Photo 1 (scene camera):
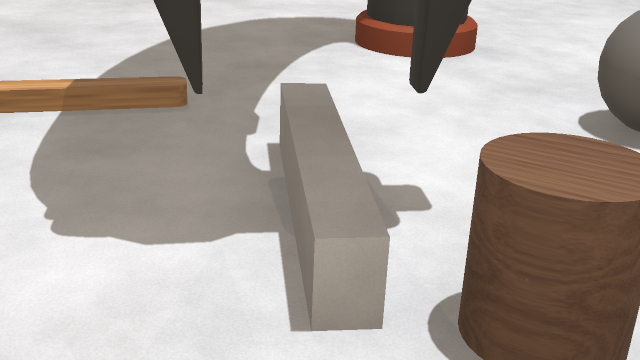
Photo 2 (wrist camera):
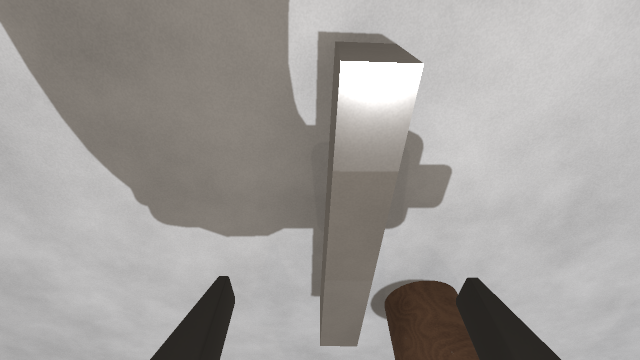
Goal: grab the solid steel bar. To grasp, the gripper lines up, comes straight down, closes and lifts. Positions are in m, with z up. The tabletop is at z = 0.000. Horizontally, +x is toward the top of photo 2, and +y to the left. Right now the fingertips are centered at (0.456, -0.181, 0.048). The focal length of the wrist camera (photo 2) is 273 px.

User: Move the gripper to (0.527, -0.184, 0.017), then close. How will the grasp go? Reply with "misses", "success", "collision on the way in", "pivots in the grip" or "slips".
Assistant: pivots in the grip
